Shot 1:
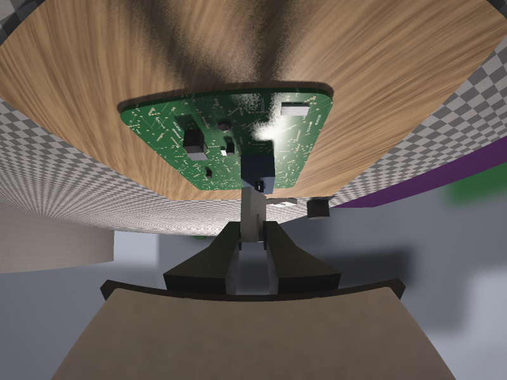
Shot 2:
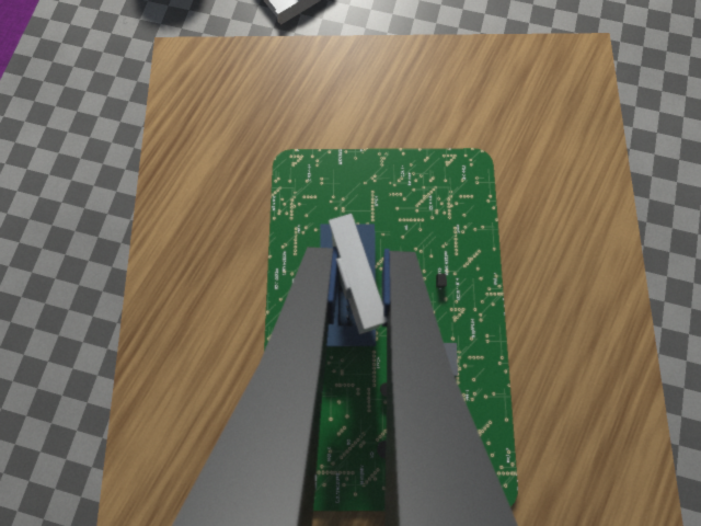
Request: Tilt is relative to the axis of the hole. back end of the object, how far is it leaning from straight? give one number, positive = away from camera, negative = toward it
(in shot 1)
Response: +2°

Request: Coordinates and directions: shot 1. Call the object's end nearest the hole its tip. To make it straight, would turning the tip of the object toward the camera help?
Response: No

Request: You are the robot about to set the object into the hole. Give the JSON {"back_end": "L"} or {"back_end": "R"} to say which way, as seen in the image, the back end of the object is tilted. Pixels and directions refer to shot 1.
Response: {"back_end": "L"}

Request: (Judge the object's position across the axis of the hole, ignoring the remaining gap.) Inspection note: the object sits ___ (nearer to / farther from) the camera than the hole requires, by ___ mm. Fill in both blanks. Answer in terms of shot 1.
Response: Nearer to, 3 mm

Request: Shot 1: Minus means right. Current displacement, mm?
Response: 2 mm

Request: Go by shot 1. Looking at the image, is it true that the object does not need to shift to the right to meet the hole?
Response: No

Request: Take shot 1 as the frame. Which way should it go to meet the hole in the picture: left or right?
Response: Right
